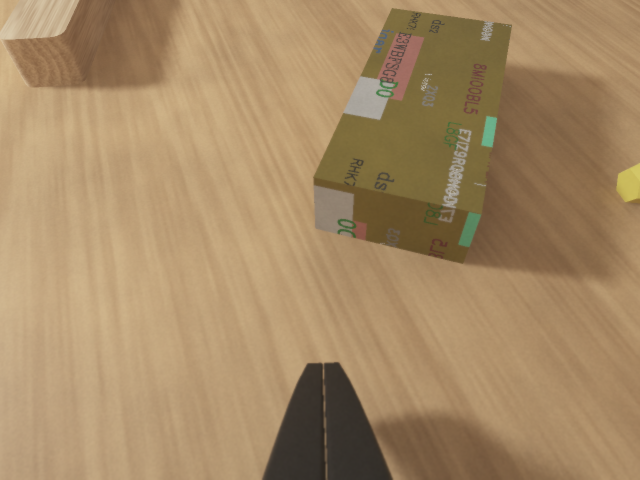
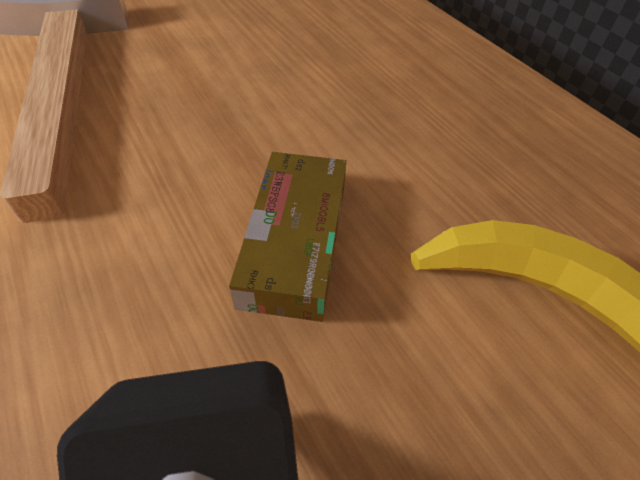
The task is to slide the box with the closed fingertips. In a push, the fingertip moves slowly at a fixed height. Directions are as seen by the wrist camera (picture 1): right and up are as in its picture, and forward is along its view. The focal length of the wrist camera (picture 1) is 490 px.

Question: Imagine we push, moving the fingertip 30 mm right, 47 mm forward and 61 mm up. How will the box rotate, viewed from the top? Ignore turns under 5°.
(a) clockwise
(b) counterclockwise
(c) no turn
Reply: c

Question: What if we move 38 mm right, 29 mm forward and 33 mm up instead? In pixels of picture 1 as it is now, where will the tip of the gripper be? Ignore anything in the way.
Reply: (444, 248)

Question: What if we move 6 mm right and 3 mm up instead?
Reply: (349, 368)
